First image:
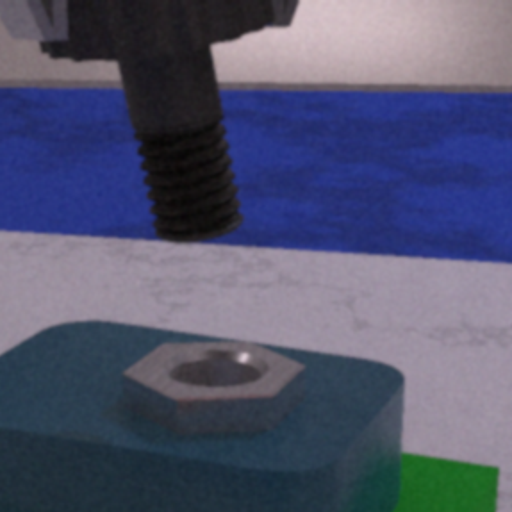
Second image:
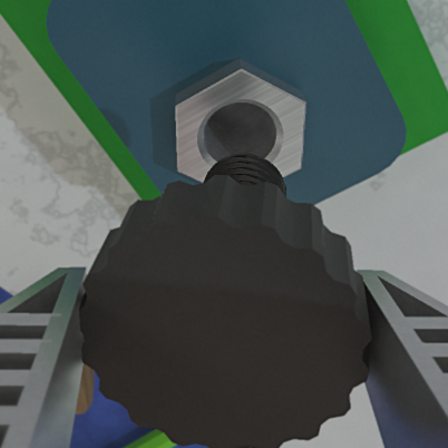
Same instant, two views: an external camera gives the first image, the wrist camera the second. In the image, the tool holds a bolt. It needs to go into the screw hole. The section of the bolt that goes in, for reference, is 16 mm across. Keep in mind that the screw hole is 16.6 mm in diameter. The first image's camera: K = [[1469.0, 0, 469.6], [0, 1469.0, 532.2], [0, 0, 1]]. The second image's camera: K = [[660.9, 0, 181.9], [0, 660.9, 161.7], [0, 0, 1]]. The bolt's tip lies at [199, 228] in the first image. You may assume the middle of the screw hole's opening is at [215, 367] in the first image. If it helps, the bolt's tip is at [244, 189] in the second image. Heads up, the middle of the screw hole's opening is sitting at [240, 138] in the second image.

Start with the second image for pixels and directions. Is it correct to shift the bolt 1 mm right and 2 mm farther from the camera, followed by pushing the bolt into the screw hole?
No. Tilt the bolt's tail end 9° right and 6° farther from the camera, pivoting on its tip. Then make that move, and slide it straight in.
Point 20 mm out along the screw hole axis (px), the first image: [213, 260]
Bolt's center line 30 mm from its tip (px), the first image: [164, 53]
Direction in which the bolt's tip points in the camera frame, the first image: [0.10, 0.86, 0.50]
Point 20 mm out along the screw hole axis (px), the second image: [248, 184]
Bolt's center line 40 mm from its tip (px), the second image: [221, 325]
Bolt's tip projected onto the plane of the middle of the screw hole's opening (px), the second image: [234, 129]
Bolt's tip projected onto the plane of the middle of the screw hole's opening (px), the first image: [202, 365]

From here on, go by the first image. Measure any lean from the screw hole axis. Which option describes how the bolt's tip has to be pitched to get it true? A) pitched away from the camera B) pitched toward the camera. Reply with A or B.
B

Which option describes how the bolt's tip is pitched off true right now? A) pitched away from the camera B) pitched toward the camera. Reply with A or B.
A

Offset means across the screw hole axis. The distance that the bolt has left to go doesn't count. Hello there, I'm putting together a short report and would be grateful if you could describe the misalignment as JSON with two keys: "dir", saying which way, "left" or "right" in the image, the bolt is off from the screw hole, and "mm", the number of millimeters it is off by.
{"dir": "left", "mm": 2}

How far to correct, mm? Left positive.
-2 mm

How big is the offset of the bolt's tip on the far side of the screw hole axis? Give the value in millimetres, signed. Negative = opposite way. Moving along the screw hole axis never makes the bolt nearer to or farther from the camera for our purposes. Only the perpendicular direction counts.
1

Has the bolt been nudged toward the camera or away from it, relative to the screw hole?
Away from it
